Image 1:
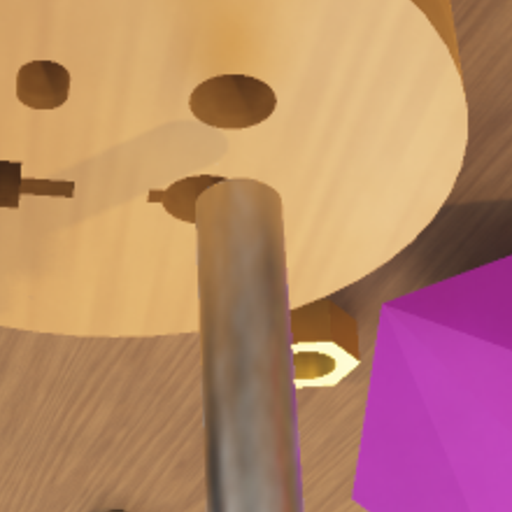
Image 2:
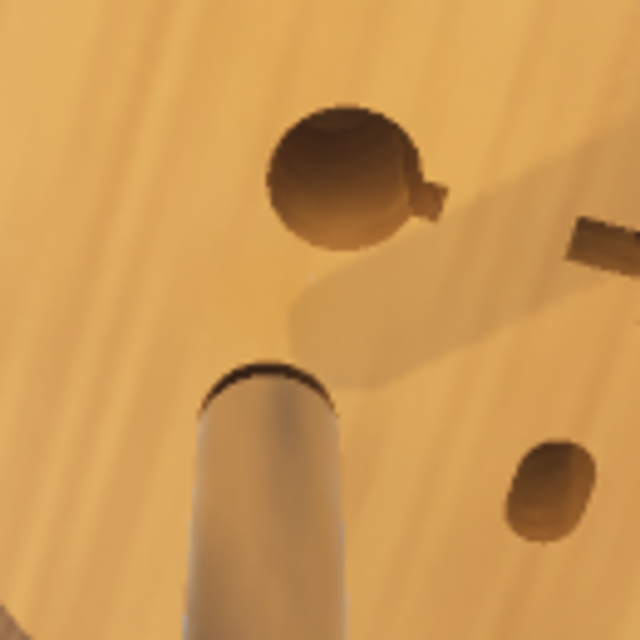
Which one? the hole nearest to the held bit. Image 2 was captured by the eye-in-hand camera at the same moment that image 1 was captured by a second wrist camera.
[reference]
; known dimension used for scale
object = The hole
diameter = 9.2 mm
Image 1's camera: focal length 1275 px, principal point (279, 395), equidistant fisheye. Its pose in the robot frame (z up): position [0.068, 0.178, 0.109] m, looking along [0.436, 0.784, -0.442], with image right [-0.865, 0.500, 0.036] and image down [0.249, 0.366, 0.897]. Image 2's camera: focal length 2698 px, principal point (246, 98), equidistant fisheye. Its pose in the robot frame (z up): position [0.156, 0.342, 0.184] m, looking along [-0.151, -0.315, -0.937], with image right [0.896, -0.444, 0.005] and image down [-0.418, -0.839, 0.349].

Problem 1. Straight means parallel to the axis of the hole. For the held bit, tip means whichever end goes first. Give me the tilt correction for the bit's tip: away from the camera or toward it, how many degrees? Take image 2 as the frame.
Toward the camera, 2°

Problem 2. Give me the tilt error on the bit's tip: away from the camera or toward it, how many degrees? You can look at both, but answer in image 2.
Away from the camera, 2°

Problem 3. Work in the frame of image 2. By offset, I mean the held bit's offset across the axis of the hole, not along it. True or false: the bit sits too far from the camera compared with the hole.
False

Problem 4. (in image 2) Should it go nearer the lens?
No

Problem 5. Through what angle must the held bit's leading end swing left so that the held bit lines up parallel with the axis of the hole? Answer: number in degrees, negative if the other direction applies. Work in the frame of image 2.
1
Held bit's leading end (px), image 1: (238, 197)
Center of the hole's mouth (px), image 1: (232, 102)
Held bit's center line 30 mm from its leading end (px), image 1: (252, 468)
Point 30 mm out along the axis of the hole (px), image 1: (238, 353)
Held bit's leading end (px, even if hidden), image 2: (268, 434)
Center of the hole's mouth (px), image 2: (267, 423)
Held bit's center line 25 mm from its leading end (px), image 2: (264, 631)
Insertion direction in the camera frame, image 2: [0.00, -0.35, 0.94]
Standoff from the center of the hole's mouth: 9 mm
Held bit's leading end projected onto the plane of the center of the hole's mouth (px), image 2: (267, 368)
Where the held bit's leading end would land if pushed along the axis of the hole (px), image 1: (236, 126)

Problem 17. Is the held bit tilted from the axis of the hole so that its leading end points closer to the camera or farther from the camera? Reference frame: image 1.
Closer

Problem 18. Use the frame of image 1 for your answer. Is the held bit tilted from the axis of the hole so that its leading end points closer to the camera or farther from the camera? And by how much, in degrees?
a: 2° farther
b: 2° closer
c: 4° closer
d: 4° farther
b
